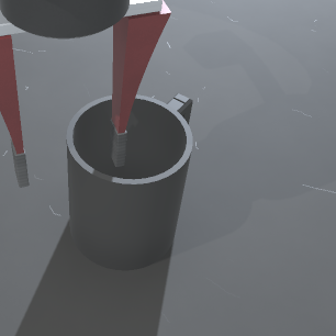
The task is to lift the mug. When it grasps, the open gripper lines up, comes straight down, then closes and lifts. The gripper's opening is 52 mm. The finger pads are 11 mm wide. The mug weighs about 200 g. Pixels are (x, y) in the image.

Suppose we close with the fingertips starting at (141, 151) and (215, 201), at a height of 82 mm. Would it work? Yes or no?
Yes
